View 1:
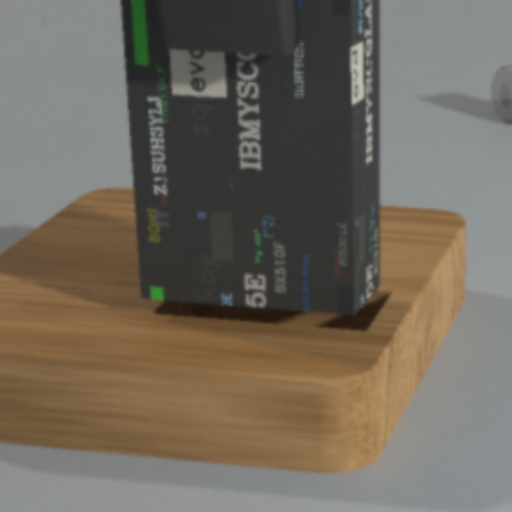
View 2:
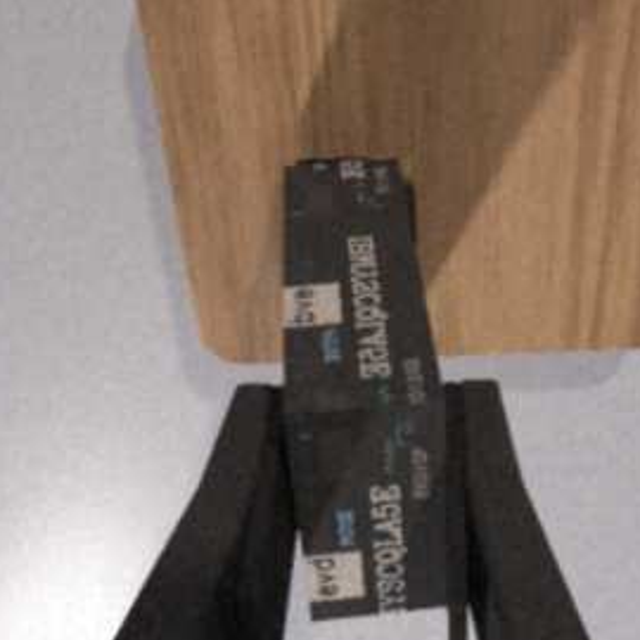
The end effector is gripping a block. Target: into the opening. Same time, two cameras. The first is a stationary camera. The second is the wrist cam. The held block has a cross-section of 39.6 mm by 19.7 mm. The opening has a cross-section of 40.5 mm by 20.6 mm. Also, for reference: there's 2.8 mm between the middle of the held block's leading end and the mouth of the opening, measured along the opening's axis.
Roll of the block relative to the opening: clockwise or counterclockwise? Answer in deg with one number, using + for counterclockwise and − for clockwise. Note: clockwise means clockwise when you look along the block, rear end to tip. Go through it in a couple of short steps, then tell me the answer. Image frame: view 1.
Across its tip, its midline runs from (160, 284) to (367, 300)
Matched to the opening, that would run from (160, 284) to (367, 300)
So it's rolled about 0°
Answer: 0

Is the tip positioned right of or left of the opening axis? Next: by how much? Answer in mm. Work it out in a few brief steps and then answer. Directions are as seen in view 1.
Tip at (263, 291), opening at (274, 302)
Gap along the axis ≈ 2.8 mm
Pushed straight in, it lands at (264, 306)
Its miss has a component of 10.4 px left
Scale that way ≈ 5.43 px/mm
Offset = 10.4 / 5.43 = 1.9 mm
Answer: left, 1.9 mm

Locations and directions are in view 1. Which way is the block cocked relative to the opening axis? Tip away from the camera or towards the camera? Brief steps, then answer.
If it were straight, the block would be seen about 70° from end-on
It's seen about 74° from end-on
Its rear end leans 74 - 70 = 4° away from the camera, so its tip points towards the camera
Answer: towards

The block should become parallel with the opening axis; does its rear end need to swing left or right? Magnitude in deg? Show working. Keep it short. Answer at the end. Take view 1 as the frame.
Tip at (263, 291)
30 mm back along its center line: (257, 126)
If it were straight, that would be at (253, 129)
The difference has a component of 4.1 px right
At about 5.75 px/mm, that's 4.1 / 5.75 = 0.7 mm
Its rear end leans asin(0.7 / 30) = 1° that way, so its tip points left
Answer: left, 1°

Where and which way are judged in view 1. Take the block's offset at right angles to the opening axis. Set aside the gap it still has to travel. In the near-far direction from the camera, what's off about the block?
It's too near the camera.

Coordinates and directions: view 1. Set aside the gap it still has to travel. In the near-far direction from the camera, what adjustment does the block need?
Move it farther from the camera.
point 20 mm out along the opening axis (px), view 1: (268, 197)
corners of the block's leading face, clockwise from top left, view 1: (141, 298), (179, 270), (380, 285), (354, 315)
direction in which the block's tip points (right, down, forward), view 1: [-0.03, 0.91, 0.42]
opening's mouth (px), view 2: (361, 253)
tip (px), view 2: (348, 257)
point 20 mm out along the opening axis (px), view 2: (359, 319)
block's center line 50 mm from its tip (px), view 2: (366, 450)
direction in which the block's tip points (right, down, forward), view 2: [-0.12, -0.55, 0.83]
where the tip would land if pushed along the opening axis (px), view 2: (348, 248)

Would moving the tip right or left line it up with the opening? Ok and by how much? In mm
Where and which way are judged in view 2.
right, 2.4 mm

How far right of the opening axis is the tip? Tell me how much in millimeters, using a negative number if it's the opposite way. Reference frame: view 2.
-2.4

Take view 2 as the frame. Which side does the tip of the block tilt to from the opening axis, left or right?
left

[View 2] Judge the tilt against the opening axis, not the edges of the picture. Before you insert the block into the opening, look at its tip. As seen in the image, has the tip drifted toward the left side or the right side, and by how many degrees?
The left side, 5 degrees
